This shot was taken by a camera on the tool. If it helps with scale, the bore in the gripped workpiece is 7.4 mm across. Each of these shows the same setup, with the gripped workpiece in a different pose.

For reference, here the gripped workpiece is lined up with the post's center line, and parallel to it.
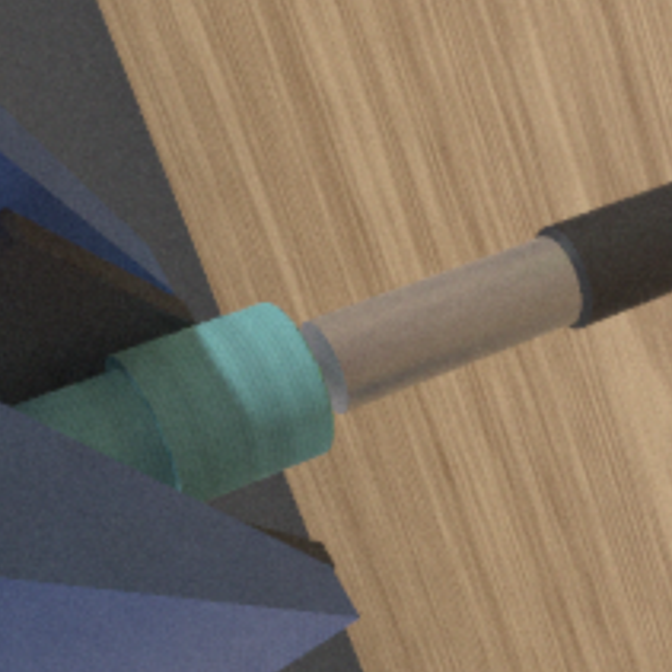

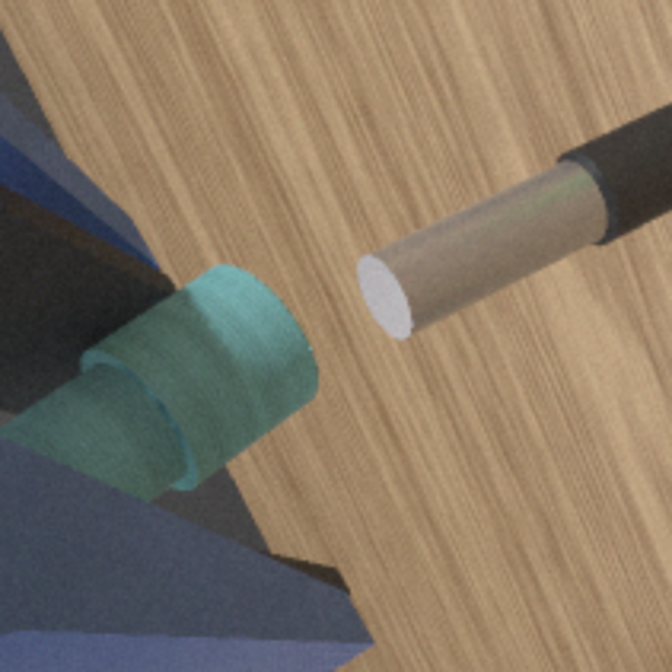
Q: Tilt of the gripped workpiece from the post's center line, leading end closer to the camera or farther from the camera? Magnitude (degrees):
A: 5° farther

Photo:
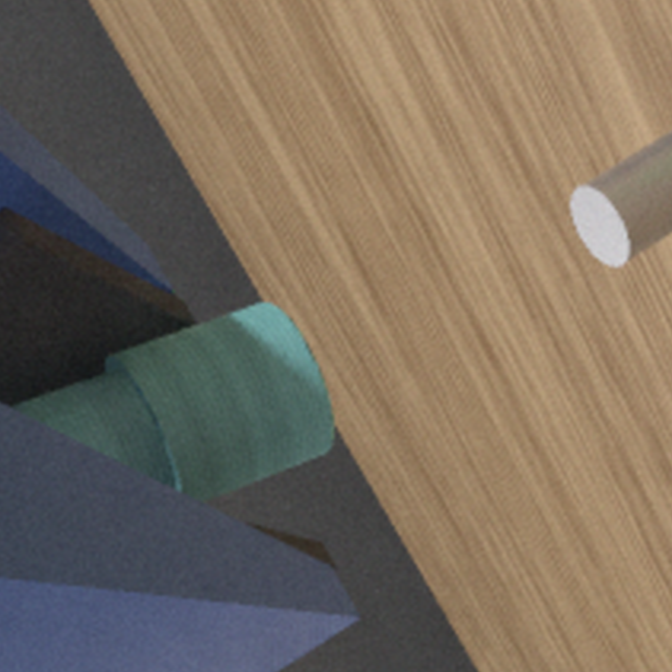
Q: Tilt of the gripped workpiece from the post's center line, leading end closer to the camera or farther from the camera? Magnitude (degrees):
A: 0°

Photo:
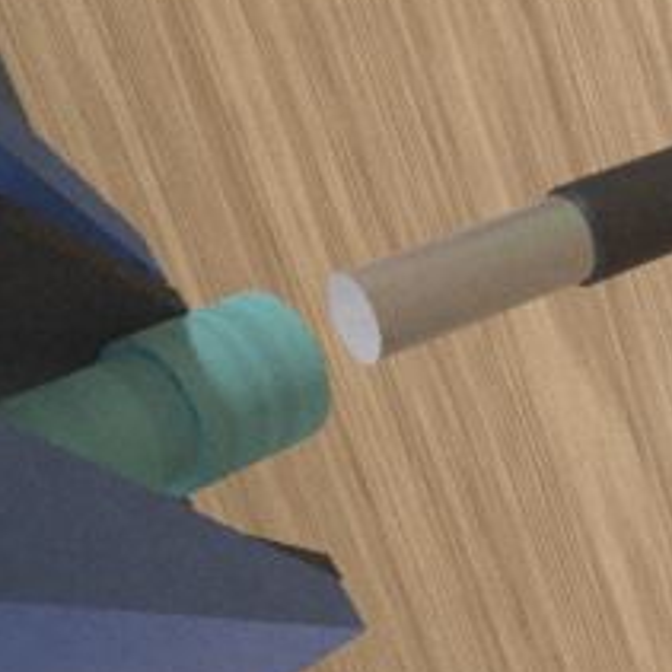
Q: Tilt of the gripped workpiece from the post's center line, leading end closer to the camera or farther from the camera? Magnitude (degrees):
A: 14° farther

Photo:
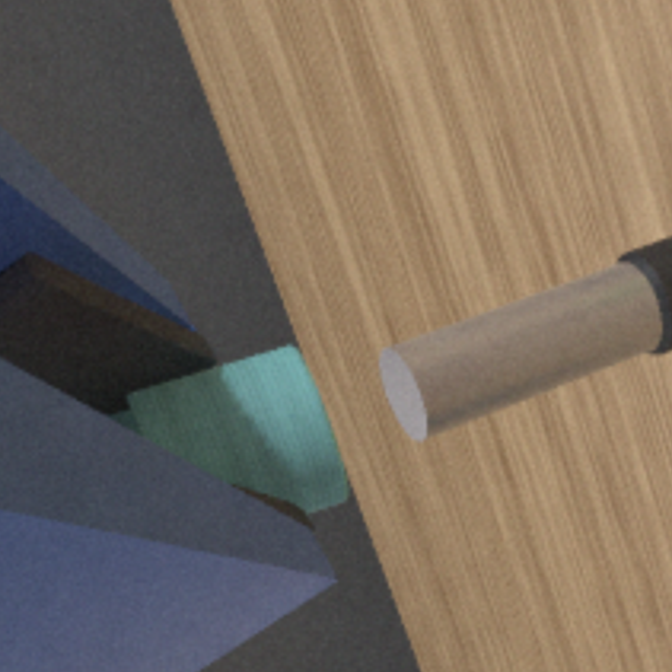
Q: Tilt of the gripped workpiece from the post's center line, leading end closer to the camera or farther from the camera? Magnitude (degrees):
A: 10° closer

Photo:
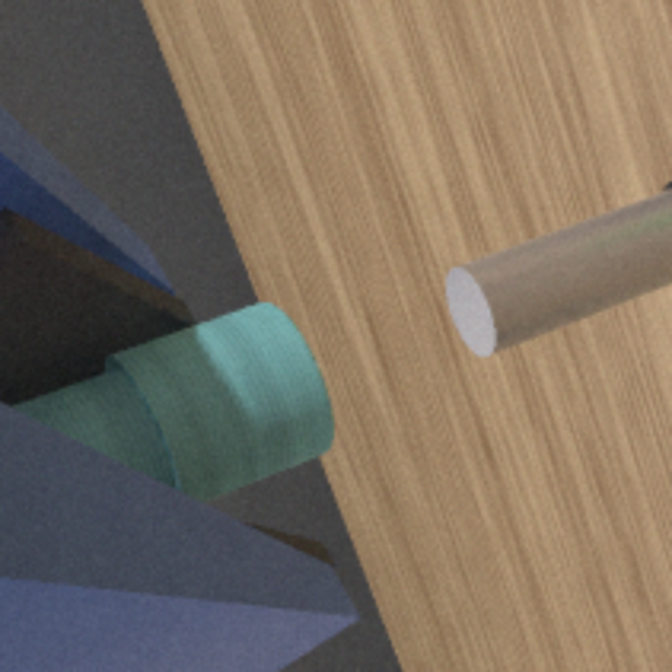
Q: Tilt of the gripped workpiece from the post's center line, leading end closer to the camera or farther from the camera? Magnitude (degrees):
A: 0°

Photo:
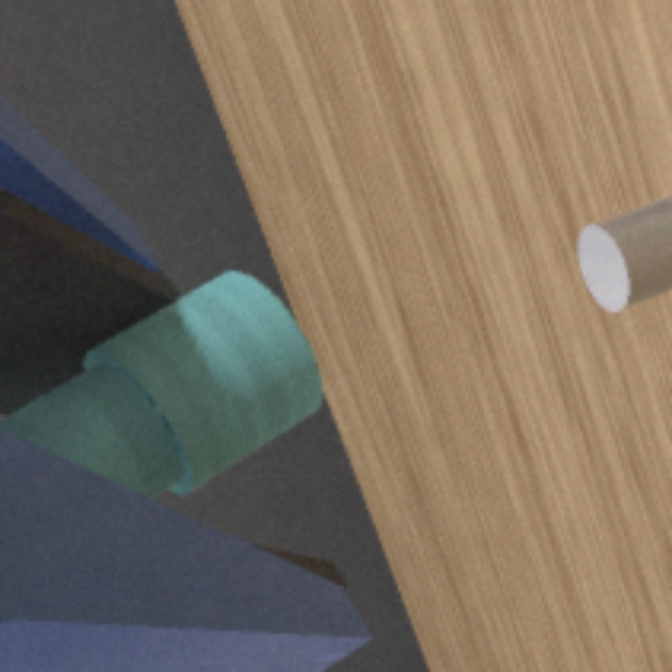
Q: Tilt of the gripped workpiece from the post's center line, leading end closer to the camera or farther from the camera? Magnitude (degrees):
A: 6° farther
